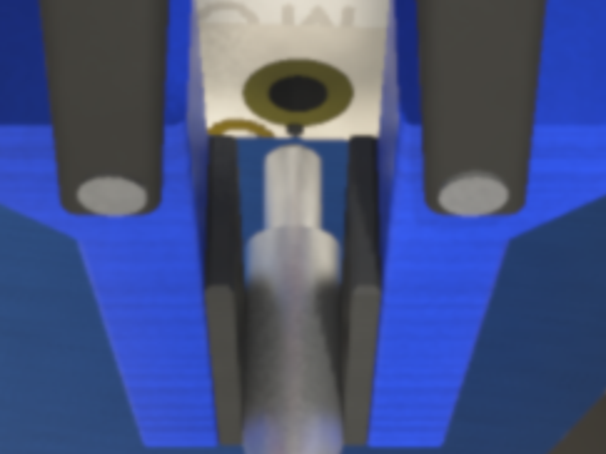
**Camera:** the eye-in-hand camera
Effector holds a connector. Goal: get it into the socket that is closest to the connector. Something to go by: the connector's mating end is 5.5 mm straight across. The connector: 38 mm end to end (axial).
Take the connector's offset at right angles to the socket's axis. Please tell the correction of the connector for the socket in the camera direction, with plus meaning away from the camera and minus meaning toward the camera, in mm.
+2.6 mm

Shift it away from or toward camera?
Away

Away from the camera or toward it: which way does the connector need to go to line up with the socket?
away
